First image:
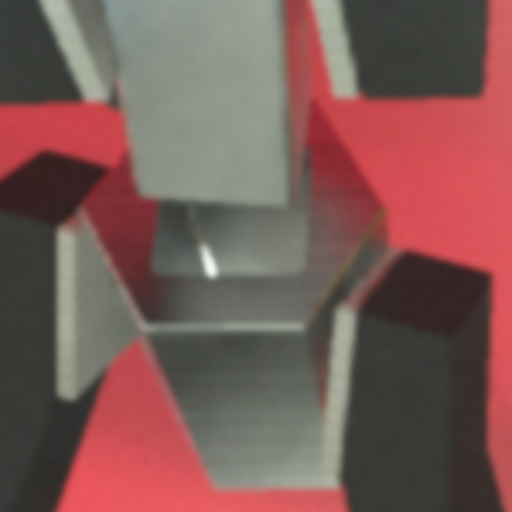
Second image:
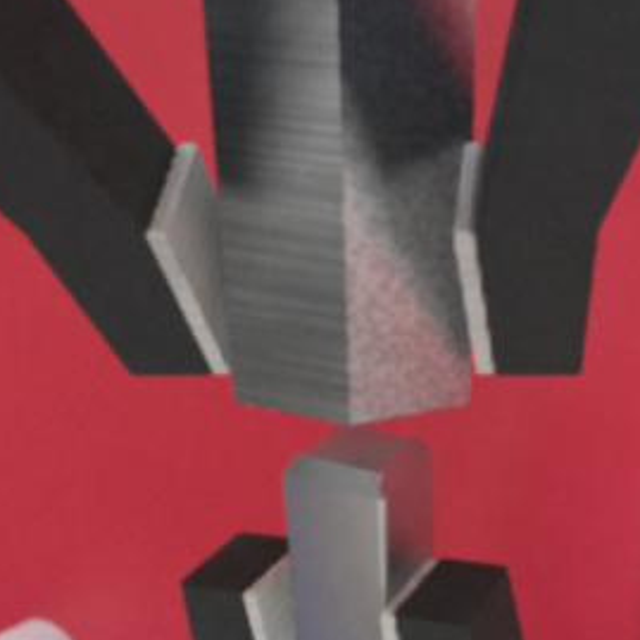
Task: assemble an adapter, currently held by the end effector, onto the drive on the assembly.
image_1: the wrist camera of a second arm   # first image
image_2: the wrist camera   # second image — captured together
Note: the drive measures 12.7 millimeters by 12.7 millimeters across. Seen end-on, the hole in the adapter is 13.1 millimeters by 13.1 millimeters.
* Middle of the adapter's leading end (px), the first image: (233, 207)
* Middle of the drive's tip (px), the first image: (227, 154)
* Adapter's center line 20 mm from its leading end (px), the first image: (259, 306)
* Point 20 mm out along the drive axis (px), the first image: (242, 284)
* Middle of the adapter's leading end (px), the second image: (356, 384)
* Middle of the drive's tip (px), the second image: (359, 446)
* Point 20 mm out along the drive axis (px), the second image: (351, 272)
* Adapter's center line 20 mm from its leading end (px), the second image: (351, 191)
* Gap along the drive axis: 8 mm
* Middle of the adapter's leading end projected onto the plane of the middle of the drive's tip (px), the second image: (359, 446)
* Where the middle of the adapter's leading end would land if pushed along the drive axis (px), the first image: (227, 154)
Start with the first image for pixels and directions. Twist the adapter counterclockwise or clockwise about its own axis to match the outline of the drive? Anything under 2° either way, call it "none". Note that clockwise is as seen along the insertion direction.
Counterclockwise
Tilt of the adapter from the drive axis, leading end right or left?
Left
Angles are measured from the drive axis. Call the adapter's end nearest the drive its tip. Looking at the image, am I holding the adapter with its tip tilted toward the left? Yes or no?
Yes
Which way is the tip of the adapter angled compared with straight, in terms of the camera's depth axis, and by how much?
Toward the camera, 6°
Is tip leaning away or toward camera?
toward
